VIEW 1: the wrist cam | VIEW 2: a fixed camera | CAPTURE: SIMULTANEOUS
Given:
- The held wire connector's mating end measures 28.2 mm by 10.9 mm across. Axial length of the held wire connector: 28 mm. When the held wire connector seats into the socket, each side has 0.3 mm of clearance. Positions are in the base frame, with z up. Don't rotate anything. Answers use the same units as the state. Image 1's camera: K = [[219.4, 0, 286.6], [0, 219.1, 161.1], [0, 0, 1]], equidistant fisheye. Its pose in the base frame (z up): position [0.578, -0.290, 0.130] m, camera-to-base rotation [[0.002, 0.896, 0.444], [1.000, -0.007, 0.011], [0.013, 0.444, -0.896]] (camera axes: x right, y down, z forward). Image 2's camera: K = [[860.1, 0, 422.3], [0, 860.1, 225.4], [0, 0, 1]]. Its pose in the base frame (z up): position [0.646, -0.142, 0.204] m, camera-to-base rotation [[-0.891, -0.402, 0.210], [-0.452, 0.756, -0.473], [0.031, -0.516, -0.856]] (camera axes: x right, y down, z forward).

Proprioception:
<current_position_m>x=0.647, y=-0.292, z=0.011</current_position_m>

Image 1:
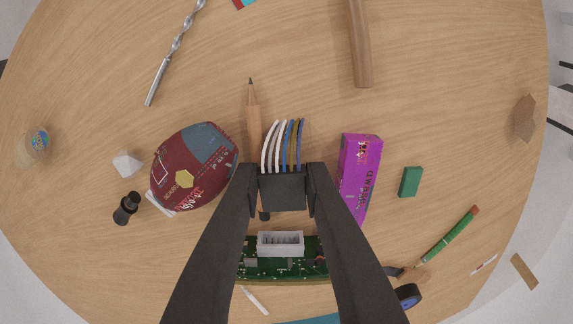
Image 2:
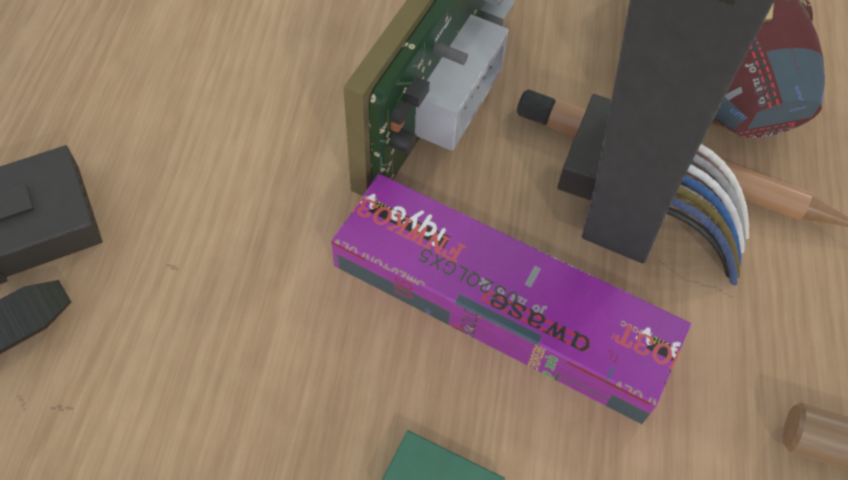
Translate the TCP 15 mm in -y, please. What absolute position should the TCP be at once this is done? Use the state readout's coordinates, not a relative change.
x=0.647, y=-0.307, z=0.011
